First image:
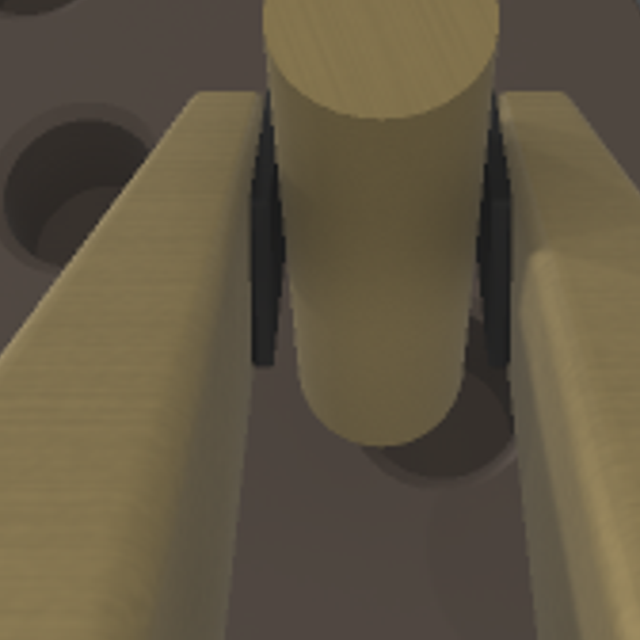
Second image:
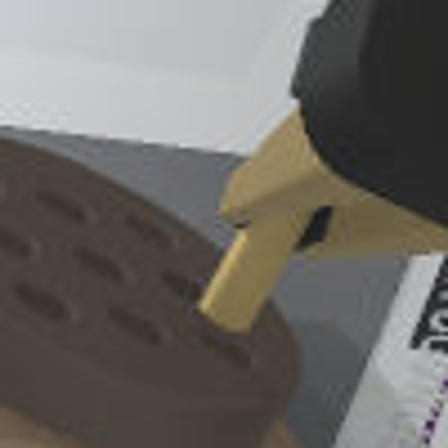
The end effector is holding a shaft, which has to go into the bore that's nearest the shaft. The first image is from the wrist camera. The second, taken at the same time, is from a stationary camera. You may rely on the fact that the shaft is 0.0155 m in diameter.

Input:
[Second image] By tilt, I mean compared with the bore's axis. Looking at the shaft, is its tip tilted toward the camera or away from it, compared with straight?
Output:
toward
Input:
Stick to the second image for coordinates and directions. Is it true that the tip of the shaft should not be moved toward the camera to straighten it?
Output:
Yes
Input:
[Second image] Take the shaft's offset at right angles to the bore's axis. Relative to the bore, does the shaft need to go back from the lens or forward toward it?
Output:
Back from the lens, 2.0 mm.
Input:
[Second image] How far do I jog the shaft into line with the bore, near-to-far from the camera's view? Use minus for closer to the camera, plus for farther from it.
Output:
+2.0 mm
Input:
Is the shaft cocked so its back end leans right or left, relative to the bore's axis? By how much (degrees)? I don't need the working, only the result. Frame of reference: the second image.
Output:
left, 2°
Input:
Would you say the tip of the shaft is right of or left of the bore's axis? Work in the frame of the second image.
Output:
left
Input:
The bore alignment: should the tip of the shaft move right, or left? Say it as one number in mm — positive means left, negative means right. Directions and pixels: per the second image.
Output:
-5.5
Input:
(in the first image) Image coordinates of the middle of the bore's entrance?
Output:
[440, 387]
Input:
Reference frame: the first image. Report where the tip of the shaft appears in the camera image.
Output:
[380, 363]
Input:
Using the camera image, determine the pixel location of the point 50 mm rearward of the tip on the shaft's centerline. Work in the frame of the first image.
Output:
[381, 99]
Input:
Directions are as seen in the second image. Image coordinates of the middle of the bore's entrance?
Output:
[228, 346]
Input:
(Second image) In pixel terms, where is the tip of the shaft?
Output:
[223, 317]
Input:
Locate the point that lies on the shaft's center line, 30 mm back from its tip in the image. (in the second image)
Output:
[273, 226]
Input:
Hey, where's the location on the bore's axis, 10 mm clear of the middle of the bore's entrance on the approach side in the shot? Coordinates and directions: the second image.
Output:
[245, 318]
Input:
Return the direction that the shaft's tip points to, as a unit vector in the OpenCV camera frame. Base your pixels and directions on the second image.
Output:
[-0.51, 0.81, 0.29]
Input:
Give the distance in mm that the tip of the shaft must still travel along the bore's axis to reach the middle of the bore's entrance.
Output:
7.7 mm
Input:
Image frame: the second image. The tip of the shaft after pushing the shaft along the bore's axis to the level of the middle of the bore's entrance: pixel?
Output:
[210, 338]
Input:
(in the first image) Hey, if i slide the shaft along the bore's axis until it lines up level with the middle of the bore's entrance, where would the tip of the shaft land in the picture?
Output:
[380, 385]
